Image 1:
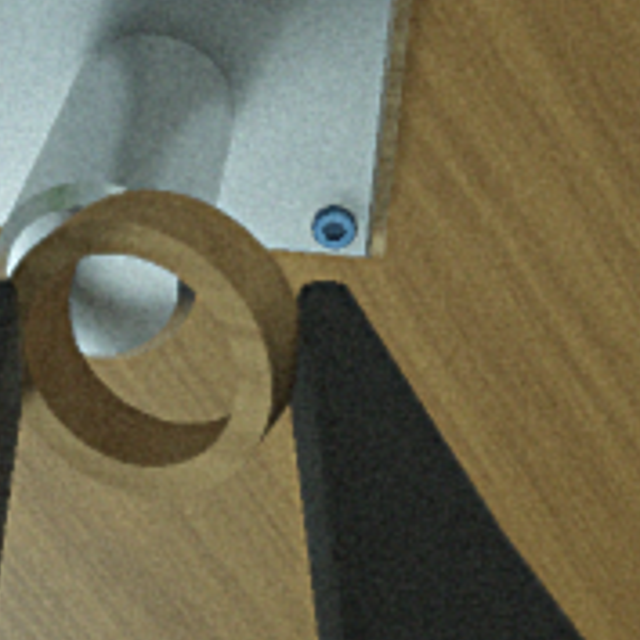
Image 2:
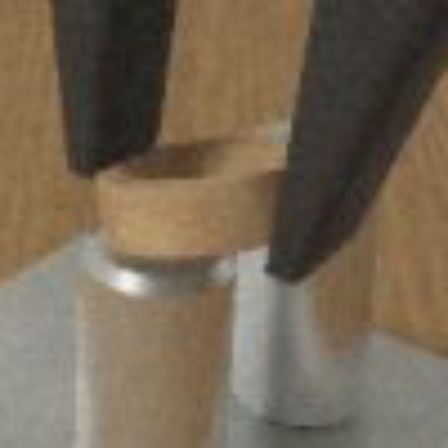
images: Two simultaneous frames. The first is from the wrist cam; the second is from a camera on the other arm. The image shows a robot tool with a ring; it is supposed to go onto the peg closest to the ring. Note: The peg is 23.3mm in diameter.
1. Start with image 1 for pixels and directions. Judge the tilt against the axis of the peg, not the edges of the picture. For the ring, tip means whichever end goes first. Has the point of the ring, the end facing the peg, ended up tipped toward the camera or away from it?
Away from it
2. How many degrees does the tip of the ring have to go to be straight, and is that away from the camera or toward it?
2°, toward the camera
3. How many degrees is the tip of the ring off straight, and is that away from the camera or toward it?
2°, away from the camera
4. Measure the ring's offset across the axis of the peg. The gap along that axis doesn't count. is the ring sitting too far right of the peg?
yes
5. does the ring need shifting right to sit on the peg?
no
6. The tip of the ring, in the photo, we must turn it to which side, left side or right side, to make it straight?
left
